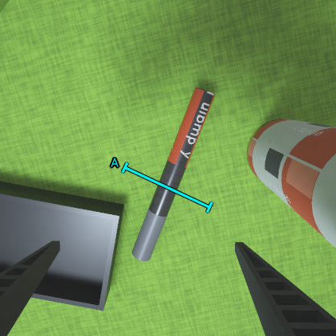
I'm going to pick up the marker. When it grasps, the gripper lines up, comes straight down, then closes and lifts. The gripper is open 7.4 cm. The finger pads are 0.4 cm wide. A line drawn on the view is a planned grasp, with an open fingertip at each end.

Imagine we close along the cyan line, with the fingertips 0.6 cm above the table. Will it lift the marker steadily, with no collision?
Yes.
